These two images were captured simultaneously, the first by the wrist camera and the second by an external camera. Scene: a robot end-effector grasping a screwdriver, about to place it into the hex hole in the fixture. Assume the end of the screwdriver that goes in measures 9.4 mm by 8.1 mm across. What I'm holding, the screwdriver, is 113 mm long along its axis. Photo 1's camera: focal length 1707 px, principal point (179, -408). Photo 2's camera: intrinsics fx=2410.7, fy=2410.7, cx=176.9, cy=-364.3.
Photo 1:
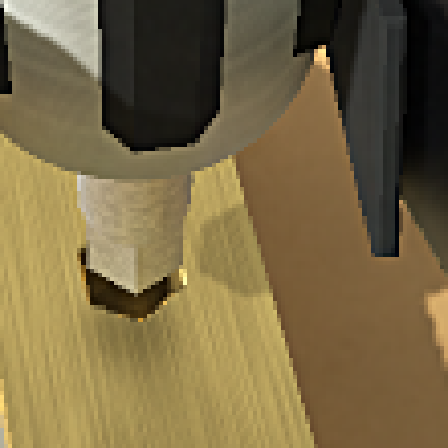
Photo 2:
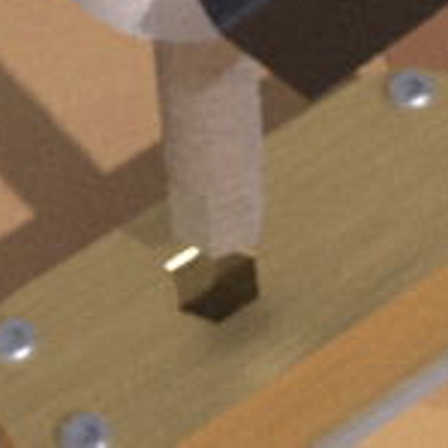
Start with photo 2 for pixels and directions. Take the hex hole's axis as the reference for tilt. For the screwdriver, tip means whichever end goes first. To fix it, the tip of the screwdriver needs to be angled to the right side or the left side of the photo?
It needs to be angled to the right side.
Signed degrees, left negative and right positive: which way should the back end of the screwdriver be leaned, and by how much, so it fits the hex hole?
-4°
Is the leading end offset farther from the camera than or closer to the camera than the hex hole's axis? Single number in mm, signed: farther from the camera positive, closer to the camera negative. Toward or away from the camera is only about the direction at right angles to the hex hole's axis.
0.6
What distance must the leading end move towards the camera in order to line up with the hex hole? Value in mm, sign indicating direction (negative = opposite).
0.6
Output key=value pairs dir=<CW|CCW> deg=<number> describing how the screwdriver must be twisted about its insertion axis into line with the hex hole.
dir=CCW deg=12
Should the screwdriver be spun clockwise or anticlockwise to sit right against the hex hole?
anticlockwise
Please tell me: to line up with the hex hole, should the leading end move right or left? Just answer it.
left
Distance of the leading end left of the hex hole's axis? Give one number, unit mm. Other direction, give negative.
-1.6
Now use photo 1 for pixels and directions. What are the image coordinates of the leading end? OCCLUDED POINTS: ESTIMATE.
(135, 242)
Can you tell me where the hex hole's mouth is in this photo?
(131, 266)
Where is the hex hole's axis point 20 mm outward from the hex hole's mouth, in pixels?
(135, 147)
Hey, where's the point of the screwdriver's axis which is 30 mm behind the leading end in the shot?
(134, 69)
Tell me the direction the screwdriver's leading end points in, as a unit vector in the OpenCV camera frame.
[-0.02, 0.70, 0.71]
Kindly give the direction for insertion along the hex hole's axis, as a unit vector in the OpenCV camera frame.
[-0.04, 0.75, 0.66]
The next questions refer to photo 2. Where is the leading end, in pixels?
(219, 224)
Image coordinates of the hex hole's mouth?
(214, 280)
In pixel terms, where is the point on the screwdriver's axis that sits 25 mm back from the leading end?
(204, 45)
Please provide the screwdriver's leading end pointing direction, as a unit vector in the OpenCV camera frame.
[0.06, 0.80, 0.60]
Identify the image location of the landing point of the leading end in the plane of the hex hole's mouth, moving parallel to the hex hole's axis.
(228, 272)
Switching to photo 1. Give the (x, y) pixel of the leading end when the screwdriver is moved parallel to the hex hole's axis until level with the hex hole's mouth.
(133, 284)
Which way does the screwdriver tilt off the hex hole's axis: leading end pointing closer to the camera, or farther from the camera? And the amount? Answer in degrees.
farther, 4 degrees
